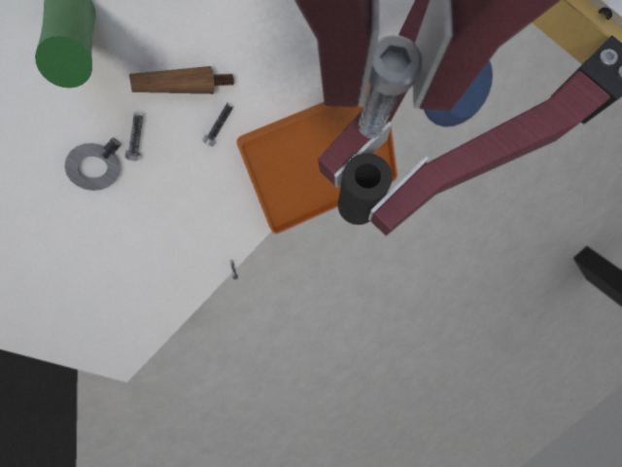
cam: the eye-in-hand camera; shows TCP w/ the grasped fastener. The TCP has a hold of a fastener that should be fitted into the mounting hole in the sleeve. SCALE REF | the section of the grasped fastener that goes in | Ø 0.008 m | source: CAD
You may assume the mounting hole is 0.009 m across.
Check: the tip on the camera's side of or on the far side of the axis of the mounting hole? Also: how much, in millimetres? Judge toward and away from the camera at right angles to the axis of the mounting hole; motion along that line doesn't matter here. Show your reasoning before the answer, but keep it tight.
Tip at (370, 127), mounting hole at (367, 175)
Gap along the axis ≈ 13.5 mm
Pushed straight in, it lands at (366, 144)
Its miss has a component of 29.4 px away from the camera
Scale that way ≈ 2.74 px/mm
Offset = 29.4 / 2.74 = 10.7 mm
Answer: 10.7 mm to the far side
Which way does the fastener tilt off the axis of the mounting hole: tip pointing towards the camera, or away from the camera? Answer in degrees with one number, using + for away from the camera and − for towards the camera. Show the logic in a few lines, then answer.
Tip at (370, 127)
30 mm back along its center line: (386, 83)
If it were straight, that would be at (385, 73)
The difference has a component of 9.2 px towards the camera
At about 3.57 px/mm, that's 9.2 / 3.57 = 2.6 mm
Its rear end leans asin(2.6 / 30) = 5° that way, so its tip points away from the camera
Answer: +5
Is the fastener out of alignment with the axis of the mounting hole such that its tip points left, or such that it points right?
Left
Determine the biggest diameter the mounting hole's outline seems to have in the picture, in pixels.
27
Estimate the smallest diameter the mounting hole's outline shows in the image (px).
25
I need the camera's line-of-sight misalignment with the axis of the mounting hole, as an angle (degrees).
21
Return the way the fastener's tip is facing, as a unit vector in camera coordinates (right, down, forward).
[-0.02, 0.13, 0.99]
